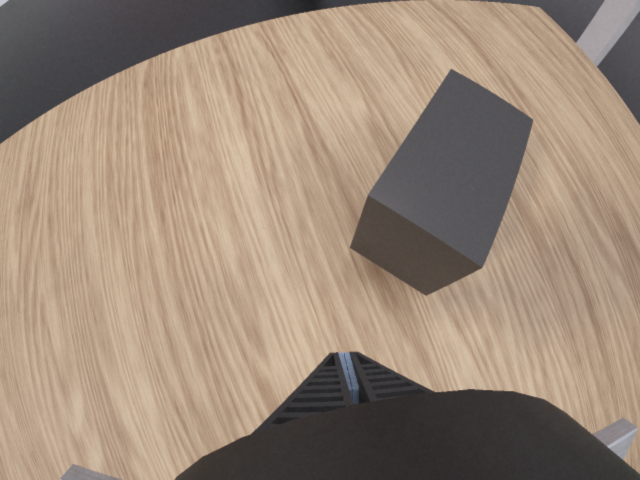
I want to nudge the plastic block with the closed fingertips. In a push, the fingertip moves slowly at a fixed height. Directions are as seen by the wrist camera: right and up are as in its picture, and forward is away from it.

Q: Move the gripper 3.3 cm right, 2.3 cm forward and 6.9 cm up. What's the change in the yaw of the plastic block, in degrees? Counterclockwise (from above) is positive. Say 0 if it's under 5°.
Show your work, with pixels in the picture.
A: The push goes from (343, 365) to (416, 185).
In the picture, it goes mostly up.
The center of mass is at (443, 183). Projected to the push's height, it's at (464, 155).
The push's line passes left of the center of mass.
Pushing up, left of the center of mass, turns it clockwise.
Answer: -8
